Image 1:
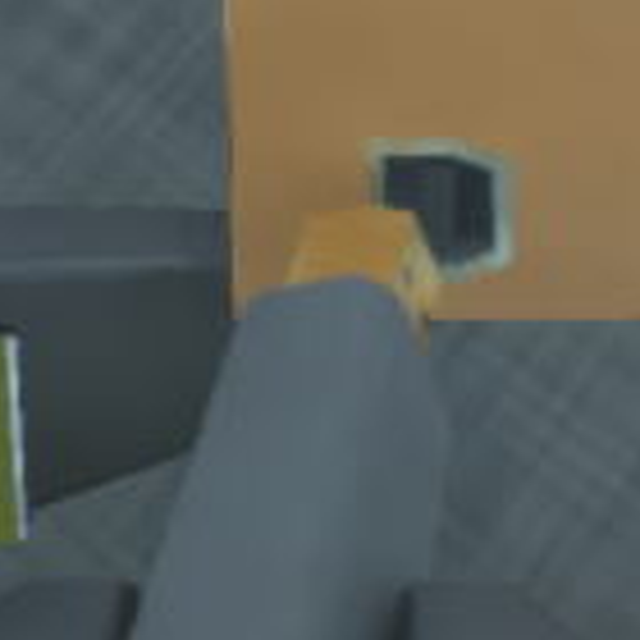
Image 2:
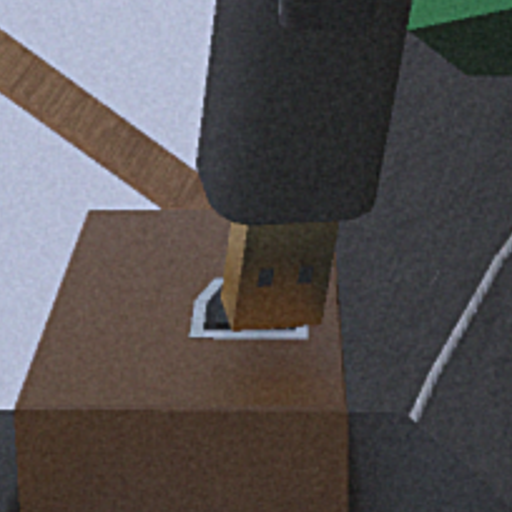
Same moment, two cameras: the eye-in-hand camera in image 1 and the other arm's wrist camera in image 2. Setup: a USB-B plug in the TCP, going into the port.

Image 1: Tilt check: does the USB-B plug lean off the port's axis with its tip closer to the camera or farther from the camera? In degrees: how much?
9° closer

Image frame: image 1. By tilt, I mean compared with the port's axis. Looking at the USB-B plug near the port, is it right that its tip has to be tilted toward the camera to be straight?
No

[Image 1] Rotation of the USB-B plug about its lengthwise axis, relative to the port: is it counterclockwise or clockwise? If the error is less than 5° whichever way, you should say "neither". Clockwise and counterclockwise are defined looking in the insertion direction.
Counterclockwise

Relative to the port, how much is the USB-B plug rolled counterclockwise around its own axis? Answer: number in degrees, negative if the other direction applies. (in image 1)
17

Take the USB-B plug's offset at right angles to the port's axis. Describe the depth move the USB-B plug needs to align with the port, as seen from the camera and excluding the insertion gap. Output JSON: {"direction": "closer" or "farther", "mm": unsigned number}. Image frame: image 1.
{"direction": "closer", "mm": 1.7}

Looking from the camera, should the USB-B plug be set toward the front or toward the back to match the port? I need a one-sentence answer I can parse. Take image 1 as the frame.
It should be set toward the front.

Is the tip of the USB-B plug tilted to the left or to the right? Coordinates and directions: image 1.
The tip is tilted to the right.

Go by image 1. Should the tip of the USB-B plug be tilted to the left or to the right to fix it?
The tip should be tilted to the left.

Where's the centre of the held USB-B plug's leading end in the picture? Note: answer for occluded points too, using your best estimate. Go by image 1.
(376, 255)

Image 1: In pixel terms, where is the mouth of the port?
(439, 211)

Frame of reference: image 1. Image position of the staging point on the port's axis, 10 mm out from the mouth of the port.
(440, 283)

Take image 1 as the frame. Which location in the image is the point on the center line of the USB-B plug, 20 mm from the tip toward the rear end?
(324, 464)

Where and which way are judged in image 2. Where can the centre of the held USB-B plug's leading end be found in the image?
(266, 301)

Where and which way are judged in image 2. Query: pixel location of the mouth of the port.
(250, 307)

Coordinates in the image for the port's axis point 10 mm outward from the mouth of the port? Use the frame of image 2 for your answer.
(248, 208)

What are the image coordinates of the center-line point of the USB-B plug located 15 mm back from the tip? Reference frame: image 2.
(288, 156)

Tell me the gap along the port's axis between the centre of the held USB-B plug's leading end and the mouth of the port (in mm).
3.2

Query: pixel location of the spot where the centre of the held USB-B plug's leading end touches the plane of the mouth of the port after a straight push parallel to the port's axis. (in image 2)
(266, 334)

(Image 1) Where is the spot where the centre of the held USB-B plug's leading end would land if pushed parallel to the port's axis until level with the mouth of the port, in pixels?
(378, 232)
